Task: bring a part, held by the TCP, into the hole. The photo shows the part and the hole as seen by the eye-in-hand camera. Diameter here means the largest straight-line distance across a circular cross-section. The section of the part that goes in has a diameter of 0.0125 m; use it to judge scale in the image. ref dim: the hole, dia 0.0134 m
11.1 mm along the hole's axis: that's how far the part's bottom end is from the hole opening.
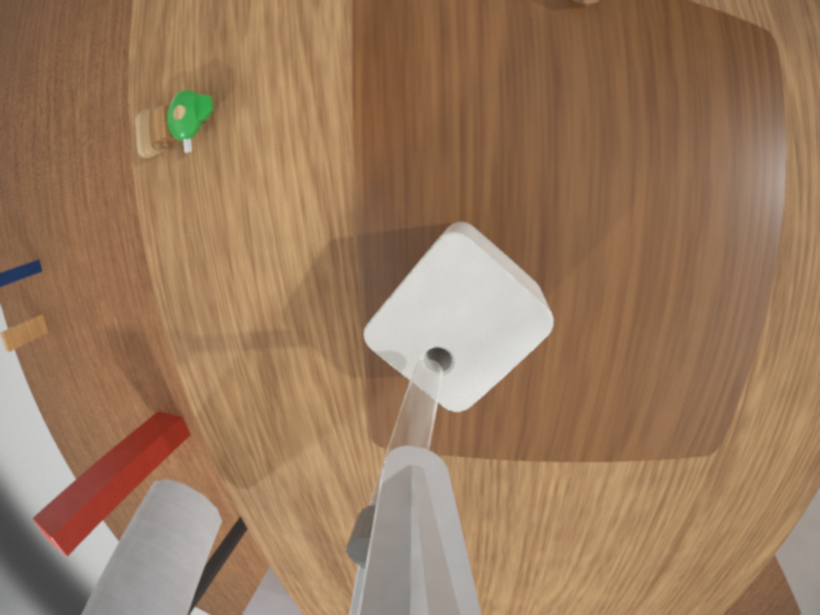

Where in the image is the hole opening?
(437,361)

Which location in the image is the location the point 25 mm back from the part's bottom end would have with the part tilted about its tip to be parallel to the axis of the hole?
(417,402)

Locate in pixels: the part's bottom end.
(428,371)

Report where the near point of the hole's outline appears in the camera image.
(441,348)

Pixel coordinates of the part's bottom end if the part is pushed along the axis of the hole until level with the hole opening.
(432,359)

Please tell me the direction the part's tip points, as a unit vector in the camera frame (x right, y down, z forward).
[0.16, -0.30, 0.94]

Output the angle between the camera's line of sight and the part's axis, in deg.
28

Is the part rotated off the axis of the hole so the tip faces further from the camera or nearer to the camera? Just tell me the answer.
further

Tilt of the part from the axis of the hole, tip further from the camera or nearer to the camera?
further

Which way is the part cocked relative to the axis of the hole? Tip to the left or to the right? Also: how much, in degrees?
2 degrees left

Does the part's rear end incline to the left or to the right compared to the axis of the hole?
right
